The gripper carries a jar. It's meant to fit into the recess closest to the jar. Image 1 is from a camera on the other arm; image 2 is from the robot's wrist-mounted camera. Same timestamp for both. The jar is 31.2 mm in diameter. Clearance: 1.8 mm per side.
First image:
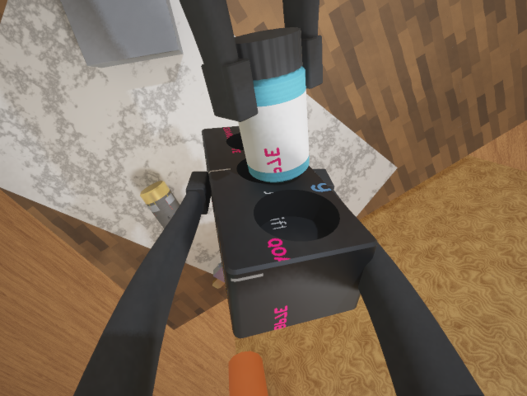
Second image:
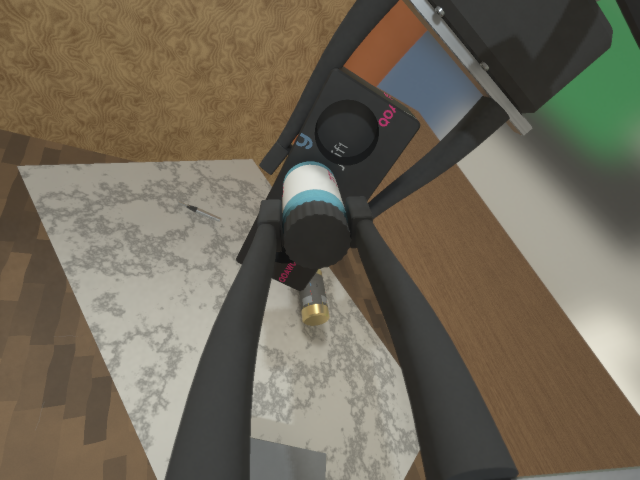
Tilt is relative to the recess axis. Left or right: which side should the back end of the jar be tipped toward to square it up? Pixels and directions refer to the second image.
Left

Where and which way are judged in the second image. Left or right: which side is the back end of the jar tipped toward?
Right

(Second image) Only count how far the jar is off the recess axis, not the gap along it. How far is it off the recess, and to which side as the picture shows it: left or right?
2 mm to the left

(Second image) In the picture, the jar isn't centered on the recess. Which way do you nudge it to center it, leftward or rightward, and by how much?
Rightward, 2 mm

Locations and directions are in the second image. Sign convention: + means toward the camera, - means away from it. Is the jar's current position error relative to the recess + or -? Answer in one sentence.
The error is +.

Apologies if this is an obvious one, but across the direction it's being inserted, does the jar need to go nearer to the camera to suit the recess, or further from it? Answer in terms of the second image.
further
